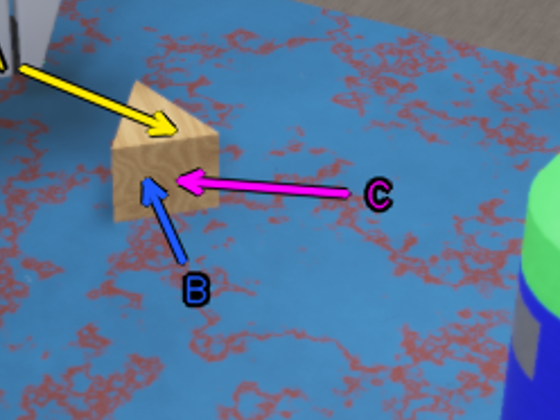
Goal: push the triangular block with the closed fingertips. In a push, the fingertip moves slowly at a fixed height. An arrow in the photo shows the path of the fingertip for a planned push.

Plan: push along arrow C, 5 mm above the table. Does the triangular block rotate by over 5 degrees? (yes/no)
yes
